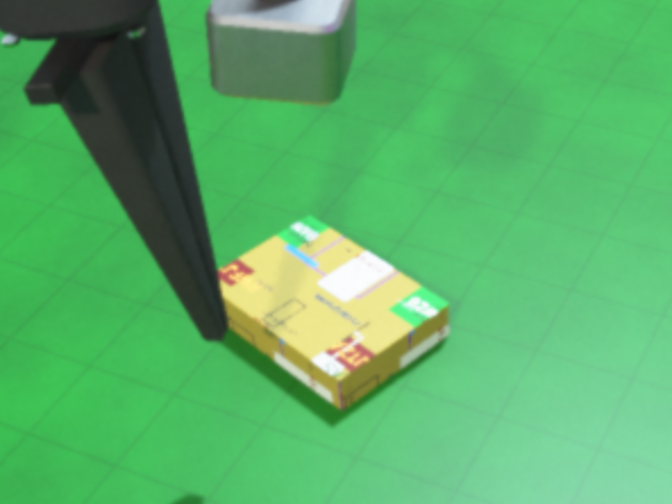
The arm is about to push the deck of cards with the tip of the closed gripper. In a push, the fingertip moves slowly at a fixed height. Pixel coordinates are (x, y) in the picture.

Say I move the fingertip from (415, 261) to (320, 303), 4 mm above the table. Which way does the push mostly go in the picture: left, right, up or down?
left

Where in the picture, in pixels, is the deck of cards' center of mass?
(325, 307)

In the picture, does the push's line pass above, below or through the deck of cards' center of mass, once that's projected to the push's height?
Above it

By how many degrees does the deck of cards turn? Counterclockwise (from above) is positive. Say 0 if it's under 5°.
17
